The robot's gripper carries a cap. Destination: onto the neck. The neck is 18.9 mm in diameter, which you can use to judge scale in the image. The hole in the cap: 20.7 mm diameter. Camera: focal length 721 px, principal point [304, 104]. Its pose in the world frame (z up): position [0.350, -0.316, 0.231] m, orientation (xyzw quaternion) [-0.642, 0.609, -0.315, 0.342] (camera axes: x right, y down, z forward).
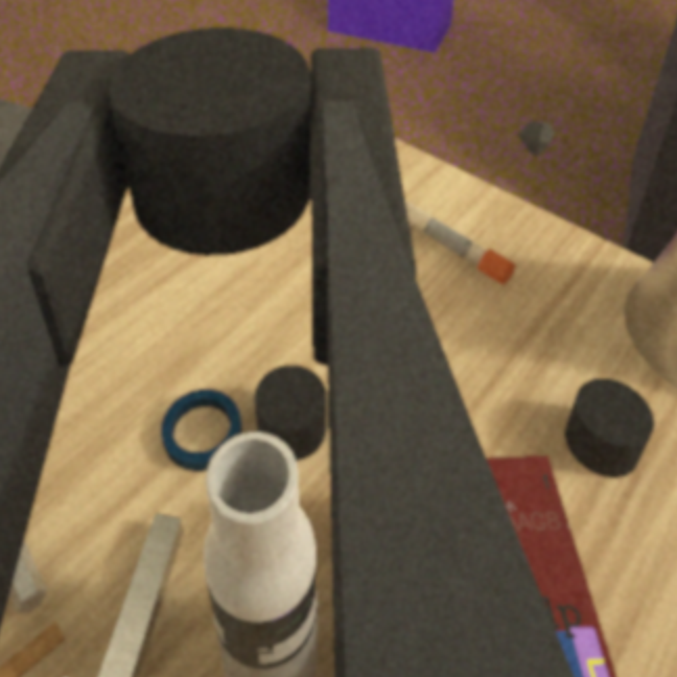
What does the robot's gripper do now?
It's lined up and straight, so guide it straight on.
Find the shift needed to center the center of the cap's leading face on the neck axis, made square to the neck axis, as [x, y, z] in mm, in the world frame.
[0.5, 0.0, 0.0]
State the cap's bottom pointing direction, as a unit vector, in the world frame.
[0.00, 0.00, -1.00]
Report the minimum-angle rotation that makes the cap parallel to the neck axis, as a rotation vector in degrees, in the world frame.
[0, 0, 0]
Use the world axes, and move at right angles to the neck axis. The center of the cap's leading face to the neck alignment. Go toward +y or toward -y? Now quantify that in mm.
0.0 mm
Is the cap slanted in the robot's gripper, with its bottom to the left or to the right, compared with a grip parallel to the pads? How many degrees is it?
0.1° right
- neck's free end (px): [251, 474]
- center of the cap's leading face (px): [222, 192]
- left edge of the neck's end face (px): [205, 482]
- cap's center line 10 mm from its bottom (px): [216, 137]
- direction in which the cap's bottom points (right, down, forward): [0.01, 0.82, 0.57]
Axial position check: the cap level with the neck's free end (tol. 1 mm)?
no
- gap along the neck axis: 77.4 mm
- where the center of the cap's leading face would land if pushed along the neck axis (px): [251, 477]
